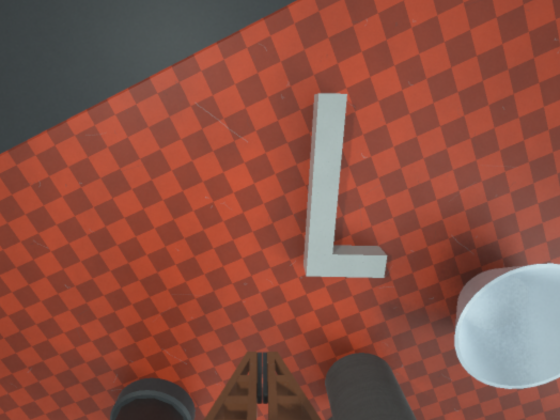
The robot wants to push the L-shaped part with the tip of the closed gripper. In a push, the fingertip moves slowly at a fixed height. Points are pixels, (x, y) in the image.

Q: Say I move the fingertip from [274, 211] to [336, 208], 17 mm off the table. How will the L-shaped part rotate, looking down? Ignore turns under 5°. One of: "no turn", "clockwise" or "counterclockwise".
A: no turn
